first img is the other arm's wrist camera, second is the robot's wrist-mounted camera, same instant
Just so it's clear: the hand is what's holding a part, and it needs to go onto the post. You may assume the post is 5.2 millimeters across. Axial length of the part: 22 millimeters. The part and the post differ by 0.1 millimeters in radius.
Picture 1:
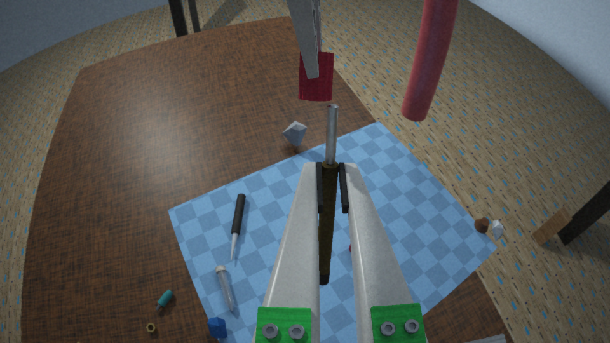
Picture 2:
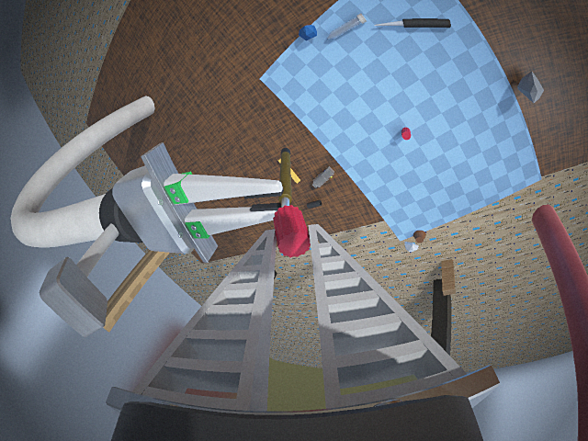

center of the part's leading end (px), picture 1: (315, 99)
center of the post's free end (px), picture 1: (332, 104)
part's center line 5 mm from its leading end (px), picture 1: (315, 88)
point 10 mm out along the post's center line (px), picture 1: (333, 83)
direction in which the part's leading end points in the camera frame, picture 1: [-0.04, 0.93, 0.35]
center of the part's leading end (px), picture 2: (287, 217)
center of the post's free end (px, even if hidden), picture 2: (285, 228)
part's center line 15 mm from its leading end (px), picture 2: (292, 235)
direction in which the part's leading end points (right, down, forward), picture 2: [-0.16, -0.58, 0.80]
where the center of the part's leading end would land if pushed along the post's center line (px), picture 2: (287, 215)
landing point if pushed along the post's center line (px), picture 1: (314, 102)
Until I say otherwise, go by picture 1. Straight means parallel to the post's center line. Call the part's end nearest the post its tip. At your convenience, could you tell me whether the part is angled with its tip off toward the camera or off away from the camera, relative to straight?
Toward
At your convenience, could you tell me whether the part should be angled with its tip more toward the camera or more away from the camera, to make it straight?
Away
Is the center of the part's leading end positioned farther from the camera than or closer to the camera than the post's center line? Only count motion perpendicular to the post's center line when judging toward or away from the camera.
farther
